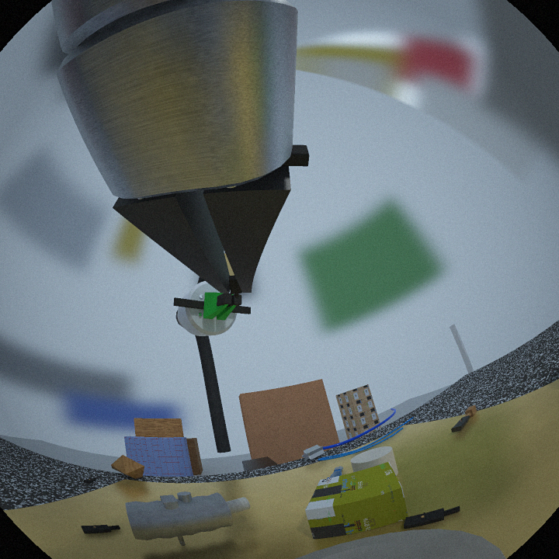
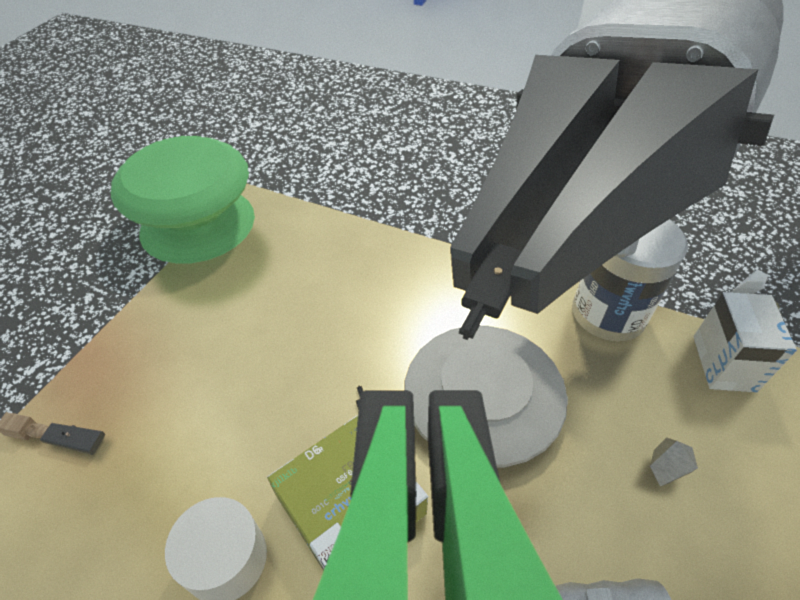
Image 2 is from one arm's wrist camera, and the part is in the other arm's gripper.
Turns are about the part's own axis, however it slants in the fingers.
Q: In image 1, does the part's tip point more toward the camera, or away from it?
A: Away

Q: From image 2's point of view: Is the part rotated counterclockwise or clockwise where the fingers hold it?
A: Clockwise

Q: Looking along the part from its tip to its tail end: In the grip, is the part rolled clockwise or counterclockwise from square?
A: Clockwise
